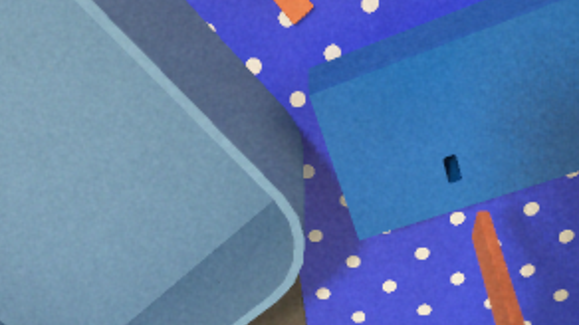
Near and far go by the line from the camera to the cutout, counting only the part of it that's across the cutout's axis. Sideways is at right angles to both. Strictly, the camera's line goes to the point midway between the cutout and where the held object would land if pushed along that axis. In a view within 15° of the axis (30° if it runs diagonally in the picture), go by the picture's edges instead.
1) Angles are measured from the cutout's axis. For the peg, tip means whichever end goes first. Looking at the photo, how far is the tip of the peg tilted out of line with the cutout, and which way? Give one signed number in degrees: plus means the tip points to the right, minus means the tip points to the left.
4°
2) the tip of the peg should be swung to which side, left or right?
left
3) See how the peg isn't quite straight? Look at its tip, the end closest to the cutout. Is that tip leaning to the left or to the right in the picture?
Right
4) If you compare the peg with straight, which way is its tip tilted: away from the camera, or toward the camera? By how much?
Toward the camera, 5 degrees
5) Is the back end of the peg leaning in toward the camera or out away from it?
away
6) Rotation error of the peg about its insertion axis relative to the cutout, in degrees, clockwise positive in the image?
+22
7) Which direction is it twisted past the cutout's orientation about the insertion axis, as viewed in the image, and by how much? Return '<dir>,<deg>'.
clockwise,22
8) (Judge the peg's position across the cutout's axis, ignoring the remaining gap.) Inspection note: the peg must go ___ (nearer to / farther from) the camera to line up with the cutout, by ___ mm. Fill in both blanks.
Farther from, 4 mm
